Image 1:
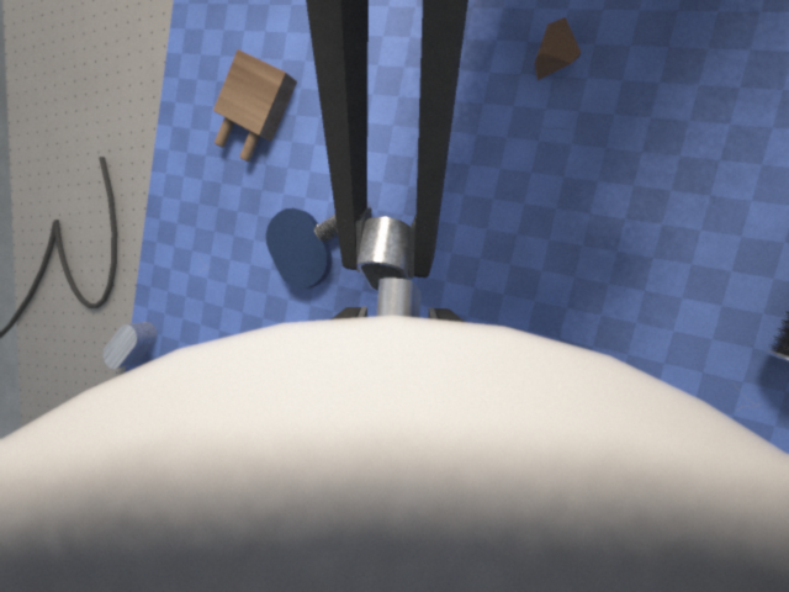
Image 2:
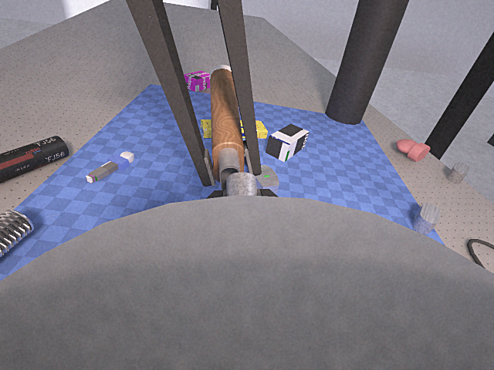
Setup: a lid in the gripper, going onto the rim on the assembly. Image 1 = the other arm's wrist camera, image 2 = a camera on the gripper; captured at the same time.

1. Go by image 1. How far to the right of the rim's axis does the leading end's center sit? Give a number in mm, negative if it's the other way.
-5.6
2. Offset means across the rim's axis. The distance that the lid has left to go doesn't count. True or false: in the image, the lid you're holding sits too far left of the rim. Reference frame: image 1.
True
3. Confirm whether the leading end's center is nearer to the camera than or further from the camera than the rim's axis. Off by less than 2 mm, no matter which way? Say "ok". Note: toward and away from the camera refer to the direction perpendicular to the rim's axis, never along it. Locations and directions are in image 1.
further
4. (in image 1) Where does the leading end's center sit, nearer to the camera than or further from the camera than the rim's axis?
further
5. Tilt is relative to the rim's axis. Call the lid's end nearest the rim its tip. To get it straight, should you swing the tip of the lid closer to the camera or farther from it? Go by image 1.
farther
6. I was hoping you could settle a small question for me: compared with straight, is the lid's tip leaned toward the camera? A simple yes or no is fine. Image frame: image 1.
Yes
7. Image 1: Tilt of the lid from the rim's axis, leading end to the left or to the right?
left
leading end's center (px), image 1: (384, 279)
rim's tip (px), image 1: (401, 286)
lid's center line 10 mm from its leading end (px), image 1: (389, 251)
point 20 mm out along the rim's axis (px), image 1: (406, 226)
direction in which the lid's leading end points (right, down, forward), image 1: [-0.16, 0.95, -0.27]
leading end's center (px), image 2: (241, 188)
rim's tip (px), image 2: (230, 183)
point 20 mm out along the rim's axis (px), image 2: (232, 214)
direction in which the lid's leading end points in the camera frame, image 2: [-0.04, -0.85, 0.52]
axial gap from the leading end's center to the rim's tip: 2.4 mm
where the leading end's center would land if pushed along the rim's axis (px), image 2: (241, 184)
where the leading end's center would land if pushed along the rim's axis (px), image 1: (384, 287)
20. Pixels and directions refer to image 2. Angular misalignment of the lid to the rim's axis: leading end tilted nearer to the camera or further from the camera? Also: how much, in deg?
nearer, 8 degrees
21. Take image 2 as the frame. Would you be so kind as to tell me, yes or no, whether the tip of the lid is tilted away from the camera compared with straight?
No
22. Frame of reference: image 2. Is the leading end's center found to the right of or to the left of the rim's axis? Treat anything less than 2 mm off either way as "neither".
right
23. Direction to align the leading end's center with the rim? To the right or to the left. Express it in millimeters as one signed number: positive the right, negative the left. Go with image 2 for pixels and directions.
-6.0
